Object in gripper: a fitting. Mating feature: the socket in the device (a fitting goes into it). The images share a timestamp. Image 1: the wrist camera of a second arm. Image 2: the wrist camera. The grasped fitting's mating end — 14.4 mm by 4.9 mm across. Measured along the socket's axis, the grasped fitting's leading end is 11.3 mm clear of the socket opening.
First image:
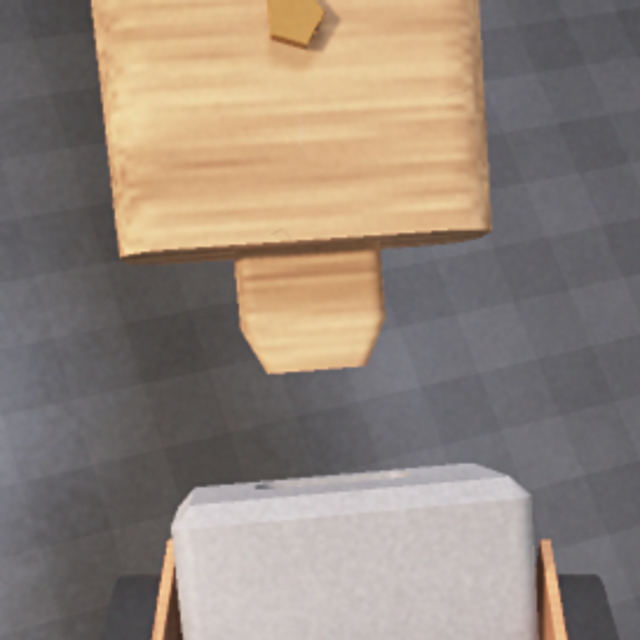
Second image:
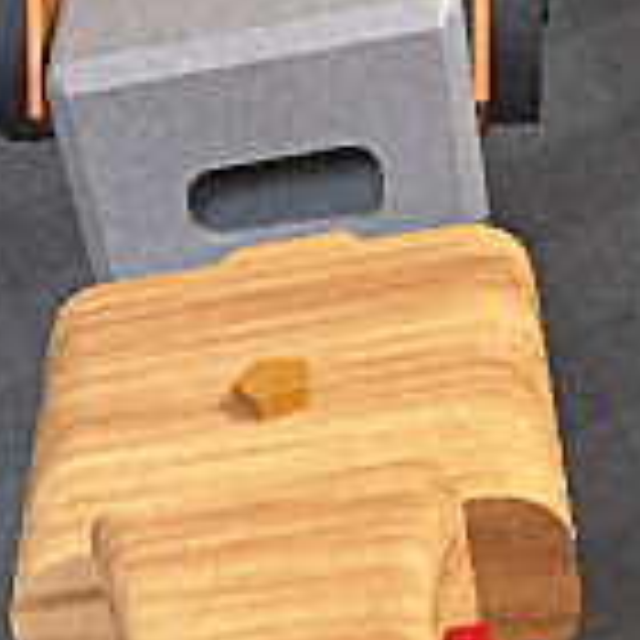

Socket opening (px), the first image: (333, 480)
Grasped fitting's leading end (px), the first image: (317, 369)
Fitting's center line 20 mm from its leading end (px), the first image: (299, 161)
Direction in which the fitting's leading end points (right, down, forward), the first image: [0.08, 0.98, 0.17]
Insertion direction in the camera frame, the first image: [0.08, 0.98, 0.17]
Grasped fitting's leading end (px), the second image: (293, 258)
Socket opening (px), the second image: (285, 195)
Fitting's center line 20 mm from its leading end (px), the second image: (293, 397)
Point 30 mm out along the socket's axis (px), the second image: (284, 393)
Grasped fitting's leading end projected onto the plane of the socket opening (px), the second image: (293, 189)
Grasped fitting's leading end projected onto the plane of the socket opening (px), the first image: (326, 481)

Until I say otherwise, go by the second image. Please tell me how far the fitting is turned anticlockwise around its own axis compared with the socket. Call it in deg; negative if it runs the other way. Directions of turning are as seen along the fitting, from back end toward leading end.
0

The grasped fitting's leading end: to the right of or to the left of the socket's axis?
Right

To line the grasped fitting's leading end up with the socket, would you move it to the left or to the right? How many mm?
Left, 0.7 mm

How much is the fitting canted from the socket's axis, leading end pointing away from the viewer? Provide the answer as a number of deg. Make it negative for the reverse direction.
0

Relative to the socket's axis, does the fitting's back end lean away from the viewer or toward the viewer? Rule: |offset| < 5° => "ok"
ok
